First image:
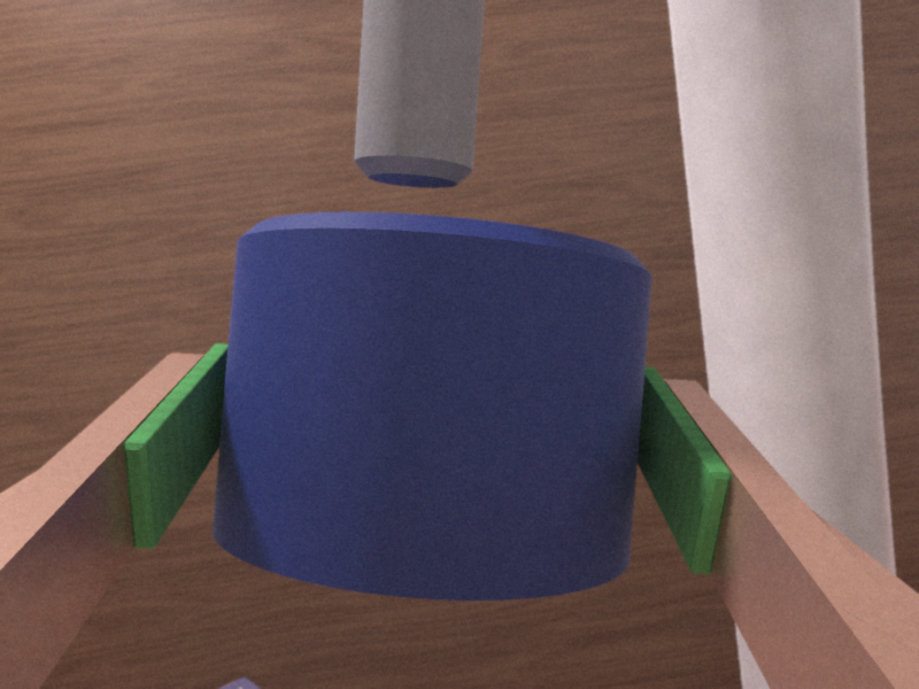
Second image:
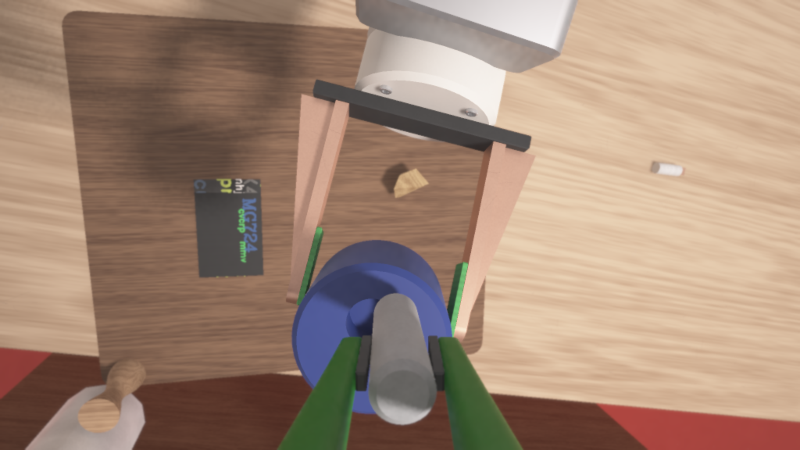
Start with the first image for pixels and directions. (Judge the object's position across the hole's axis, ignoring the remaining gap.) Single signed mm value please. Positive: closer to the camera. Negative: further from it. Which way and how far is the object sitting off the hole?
7.8
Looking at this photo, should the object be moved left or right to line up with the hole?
It should be moved right.
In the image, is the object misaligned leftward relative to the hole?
Yes
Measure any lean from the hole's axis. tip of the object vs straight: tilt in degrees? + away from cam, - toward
+5°
